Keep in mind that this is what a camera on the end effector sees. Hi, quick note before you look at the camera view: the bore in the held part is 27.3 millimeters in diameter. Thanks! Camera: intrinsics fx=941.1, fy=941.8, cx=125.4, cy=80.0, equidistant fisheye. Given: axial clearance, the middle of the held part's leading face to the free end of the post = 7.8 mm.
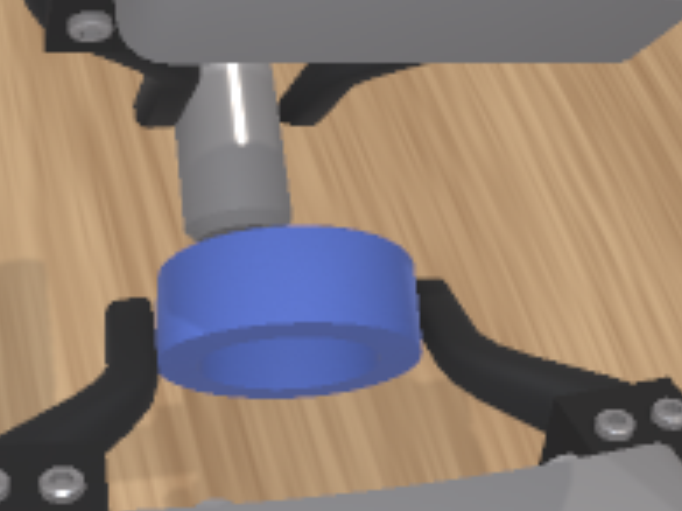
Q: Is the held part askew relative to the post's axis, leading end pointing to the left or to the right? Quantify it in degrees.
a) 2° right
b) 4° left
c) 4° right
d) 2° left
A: c
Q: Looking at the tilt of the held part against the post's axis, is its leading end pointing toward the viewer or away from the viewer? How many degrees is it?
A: Away, 9°
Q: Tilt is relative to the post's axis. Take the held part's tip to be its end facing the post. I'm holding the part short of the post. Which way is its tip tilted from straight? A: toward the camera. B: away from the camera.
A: B
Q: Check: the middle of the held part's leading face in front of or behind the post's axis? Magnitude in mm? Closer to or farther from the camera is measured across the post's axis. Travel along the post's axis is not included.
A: In front, 1 mm
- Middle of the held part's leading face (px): (285, 278)
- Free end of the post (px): (239, 237)
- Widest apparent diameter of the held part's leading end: 256 px
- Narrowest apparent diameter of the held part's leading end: 95 px
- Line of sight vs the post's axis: 75°
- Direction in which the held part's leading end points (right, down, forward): [0.04, -0.83, 0.55]
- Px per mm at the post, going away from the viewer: 1.7
